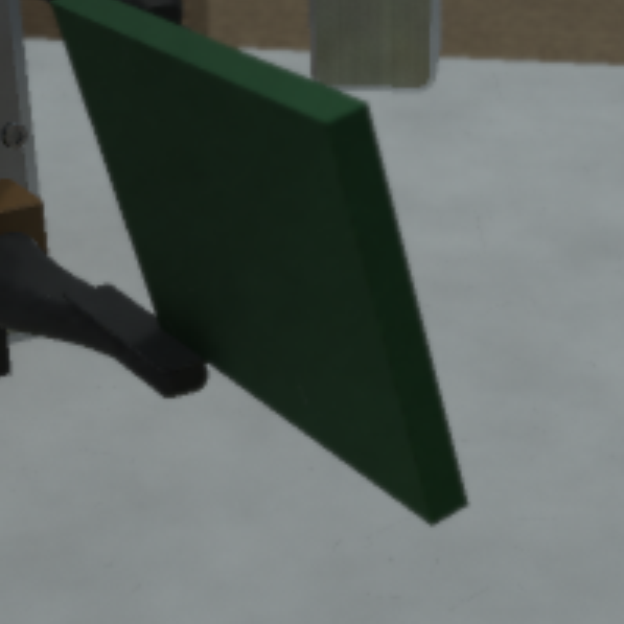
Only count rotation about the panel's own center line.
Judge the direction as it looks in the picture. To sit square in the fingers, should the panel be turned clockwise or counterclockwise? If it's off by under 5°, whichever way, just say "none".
clockwise

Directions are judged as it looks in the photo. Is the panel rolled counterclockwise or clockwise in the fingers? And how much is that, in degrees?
counterclockwise, 13.7°

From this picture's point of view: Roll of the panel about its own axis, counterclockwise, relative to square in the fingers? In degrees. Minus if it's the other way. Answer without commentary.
13.7
